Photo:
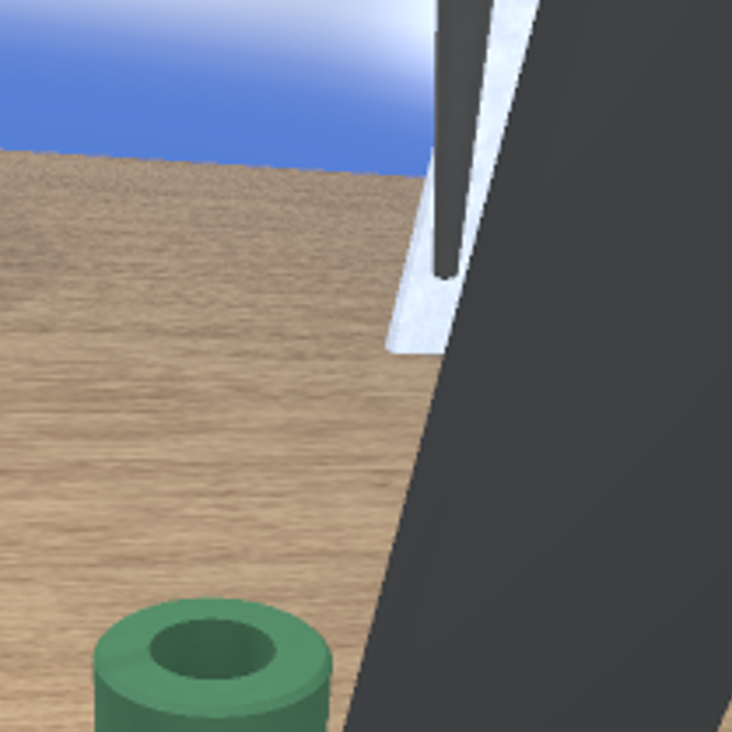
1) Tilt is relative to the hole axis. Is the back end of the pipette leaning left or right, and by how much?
Left, 2.8°

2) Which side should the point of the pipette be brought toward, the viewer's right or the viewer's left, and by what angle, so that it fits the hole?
The viewer's left, 2.8°

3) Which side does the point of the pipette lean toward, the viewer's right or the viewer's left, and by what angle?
The viewer's right, 2.8°

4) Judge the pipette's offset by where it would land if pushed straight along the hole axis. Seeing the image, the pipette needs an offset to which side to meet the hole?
The left

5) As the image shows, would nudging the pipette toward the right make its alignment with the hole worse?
Yes

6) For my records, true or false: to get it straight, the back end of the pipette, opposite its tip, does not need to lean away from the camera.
False

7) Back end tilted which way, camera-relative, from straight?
Toward the camera.

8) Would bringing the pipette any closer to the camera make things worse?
No

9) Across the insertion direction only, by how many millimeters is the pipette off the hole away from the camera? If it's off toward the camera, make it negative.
+5.0 mm

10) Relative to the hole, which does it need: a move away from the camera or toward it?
toward
